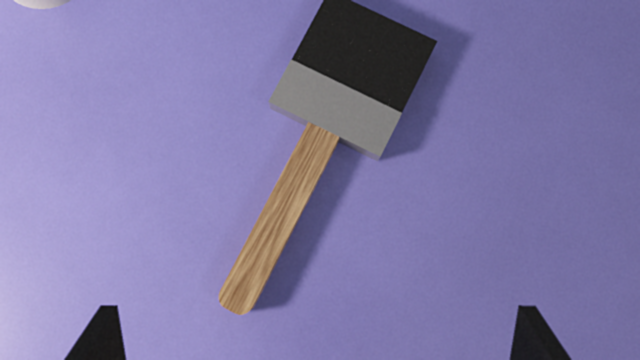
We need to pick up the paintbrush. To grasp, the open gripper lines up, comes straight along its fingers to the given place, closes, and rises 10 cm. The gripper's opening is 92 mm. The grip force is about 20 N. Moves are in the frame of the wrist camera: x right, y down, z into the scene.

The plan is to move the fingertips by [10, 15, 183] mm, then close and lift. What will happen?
A finger hits the paintbrush on the way in.

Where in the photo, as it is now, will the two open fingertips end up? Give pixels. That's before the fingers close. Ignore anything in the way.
[258, 267] and [414, 267]

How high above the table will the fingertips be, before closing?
-36 mm
